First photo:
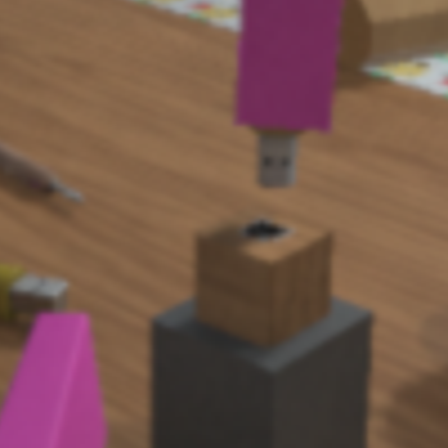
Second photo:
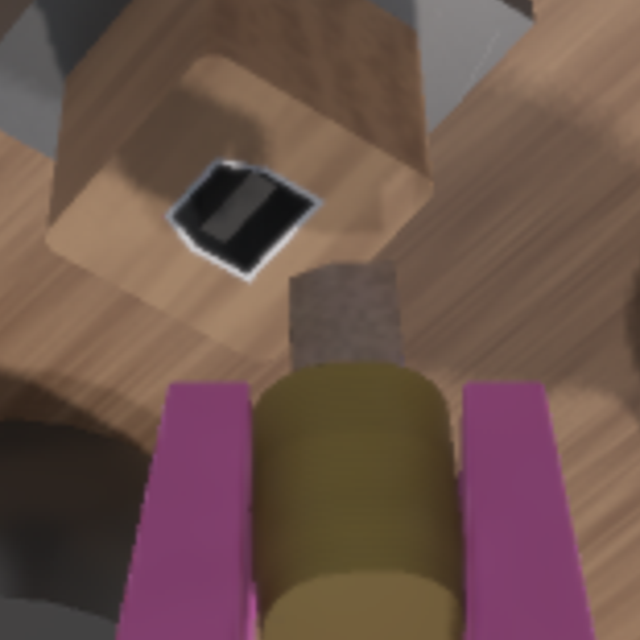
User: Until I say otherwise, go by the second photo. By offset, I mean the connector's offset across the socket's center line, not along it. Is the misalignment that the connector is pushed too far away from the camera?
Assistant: Yes
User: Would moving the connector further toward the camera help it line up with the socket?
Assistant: Yes
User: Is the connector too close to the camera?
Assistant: No.
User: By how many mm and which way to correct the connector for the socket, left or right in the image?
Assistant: 7.1 mm left
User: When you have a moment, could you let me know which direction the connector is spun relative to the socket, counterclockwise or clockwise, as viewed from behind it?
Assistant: Counterclockwise
